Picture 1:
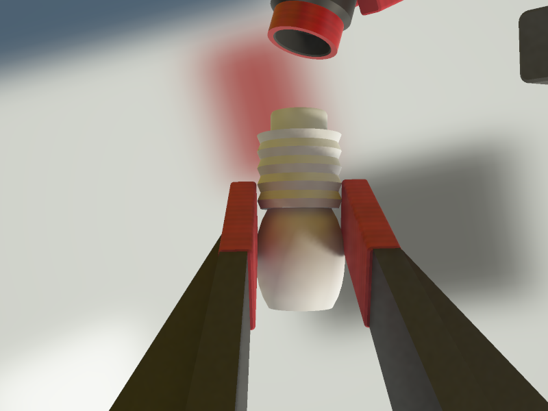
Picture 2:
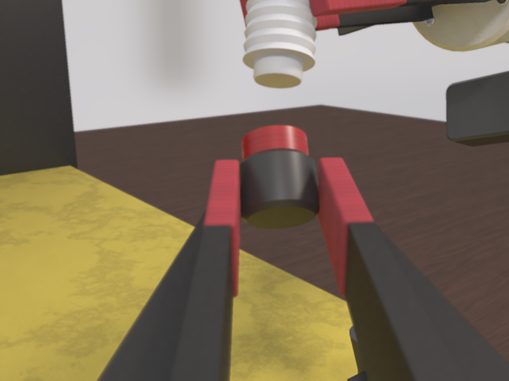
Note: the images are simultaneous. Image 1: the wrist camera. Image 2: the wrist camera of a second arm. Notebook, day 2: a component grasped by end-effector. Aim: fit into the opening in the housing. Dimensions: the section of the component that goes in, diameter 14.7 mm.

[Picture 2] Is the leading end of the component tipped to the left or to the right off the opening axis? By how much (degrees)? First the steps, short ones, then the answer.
Leading end at (277, 81)
20 mm back along its center line: (281, 17)
If it were straight, that would be at (272, 26)
The difference has a component of 9.5 px to the right
At about 3.26 px/mm, that's 9.5 / 3.26 = 2.9 mm
Its tail end leans asin(2.9 / 20) = 8° that way, so its leading end points to the left
Answer: left, 8°

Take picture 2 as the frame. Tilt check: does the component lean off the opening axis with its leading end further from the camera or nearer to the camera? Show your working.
Leading end at (277, 81)
20 mm back along its center line: (281, 17)
If it were straight, that would be at (272, 26)
The difference has a component of 9.6 px nearer to the camera
At about 2.09 px/mm, that's 9.6 / 2.09 = 4.6 mm
Its tail end leans asin(4.6 / 20) = 13° that way, so its leading end points further from the camera
Answer: further

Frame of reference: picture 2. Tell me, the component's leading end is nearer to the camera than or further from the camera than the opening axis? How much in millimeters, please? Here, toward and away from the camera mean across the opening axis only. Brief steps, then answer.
Picture 2: leading end at (277, 81), opening at (273, 140)
Picture 1: leading end at (298, 112), opening at (302, 43)
Let g be the gap along the axis, d the offset away from picture 2's camera, and s the offset to the right in picture 2
s ≈ 2.8 mm
In picture 2 it looks 17.6 mm out along the axis: 0.9 g - 0.44 d = 17.6
In picture 1 it looks 3.9 mm across the axis (right is positive): -0.72 d + 0.69 s = 3.9
Solving: g = 18.2 mm, d = -2.7 mm
Answer: nearer, 2.7 mm
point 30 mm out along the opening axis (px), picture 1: (272, 152)
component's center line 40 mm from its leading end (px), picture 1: (300, 267)
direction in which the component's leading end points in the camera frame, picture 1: [-0.01, -1.00, 0.05]
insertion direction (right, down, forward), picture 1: [0.26, -0.96, 0.11]
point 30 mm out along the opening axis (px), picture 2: (266, 54)
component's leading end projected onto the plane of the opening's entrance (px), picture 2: (283, 135)
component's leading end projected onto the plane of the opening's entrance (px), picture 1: (316, 47)

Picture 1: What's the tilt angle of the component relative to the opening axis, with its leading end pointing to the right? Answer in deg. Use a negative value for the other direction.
-15
